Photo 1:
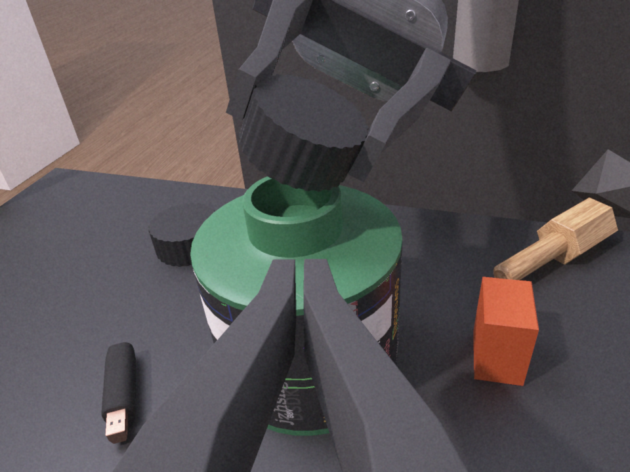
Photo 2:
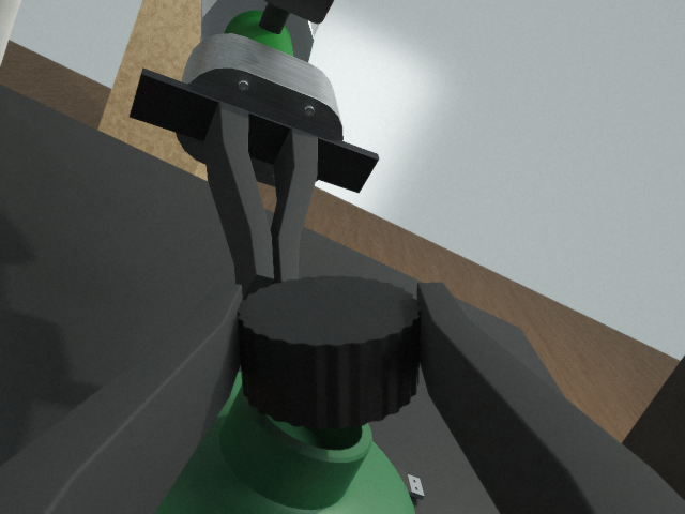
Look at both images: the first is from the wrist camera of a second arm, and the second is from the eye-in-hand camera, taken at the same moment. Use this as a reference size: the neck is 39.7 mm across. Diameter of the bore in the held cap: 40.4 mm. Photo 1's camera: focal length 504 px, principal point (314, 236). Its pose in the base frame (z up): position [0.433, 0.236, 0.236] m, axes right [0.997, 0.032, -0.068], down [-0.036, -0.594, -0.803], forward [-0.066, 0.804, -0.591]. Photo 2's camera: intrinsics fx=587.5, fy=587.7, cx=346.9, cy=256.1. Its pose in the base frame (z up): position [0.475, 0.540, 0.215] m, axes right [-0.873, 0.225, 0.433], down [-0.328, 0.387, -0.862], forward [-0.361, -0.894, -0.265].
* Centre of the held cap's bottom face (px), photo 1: (294, 152)
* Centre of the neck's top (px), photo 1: (291, 194)
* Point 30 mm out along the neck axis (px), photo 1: (283, 124)
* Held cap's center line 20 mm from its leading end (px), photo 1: (312, 110)
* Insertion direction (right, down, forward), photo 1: [0.07, 0.80, 0.59]
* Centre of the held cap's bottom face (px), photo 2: (330, 379)
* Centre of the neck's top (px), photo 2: (309, 408)
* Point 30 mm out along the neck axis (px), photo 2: (356, 318)
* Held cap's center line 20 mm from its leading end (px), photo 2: (329, 307)
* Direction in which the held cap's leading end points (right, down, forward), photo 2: [0.01, 0.95, 0.30]
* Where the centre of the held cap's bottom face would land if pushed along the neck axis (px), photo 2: (307, 423)
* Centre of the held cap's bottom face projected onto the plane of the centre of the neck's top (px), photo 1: (297, 184)
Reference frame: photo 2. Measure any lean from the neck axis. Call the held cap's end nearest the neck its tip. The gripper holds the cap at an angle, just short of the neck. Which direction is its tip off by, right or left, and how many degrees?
Right, 25 degrees
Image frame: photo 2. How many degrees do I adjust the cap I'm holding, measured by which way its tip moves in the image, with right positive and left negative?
-25°
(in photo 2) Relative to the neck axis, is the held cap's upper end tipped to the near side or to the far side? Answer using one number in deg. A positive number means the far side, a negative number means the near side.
-6
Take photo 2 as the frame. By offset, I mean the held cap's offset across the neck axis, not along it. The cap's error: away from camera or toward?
Toward the camera.
